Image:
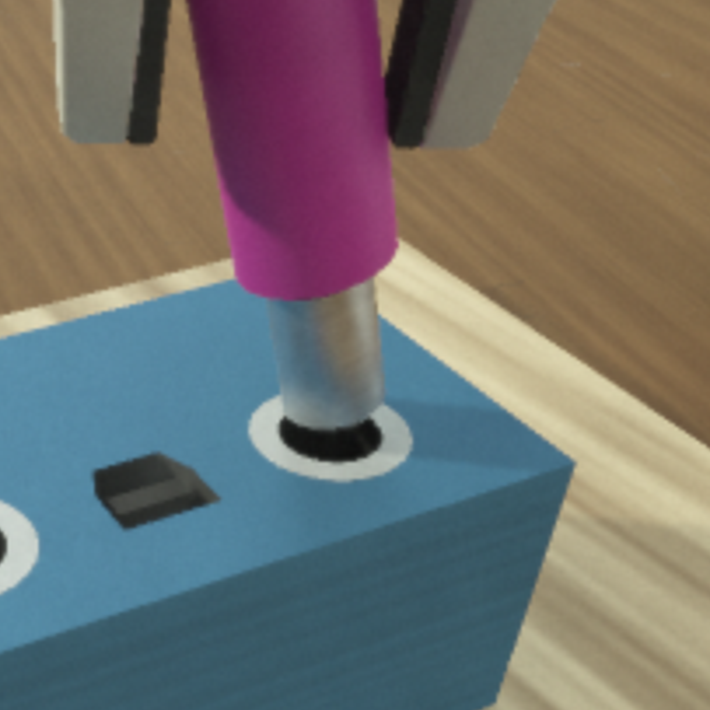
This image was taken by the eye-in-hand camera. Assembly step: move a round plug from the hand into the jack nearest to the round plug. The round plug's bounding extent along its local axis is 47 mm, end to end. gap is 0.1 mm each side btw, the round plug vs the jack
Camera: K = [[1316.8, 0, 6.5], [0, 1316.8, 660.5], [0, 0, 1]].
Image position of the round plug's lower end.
(335, 410)
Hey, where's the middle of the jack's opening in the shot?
(329, 433)
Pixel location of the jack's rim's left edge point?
(278, 426)
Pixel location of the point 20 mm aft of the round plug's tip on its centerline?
(304, 181)
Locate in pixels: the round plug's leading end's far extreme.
(338, 390)
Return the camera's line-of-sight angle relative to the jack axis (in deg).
57
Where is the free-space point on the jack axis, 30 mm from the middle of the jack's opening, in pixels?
(396, 49)
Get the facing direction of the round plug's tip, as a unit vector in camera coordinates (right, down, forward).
[0.27, 0.70, 0.66]
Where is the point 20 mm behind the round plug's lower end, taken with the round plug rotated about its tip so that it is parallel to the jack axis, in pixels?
(377, 172)
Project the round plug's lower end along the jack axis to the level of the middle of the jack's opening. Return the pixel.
(333, 419)
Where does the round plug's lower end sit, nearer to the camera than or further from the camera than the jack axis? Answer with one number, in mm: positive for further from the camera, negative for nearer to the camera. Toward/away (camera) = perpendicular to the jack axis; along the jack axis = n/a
2
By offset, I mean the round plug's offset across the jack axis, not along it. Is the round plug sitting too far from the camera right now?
Yes
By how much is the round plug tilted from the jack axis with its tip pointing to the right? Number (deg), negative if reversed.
14
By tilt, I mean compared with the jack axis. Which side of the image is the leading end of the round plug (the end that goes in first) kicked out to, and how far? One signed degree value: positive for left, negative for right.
-14°
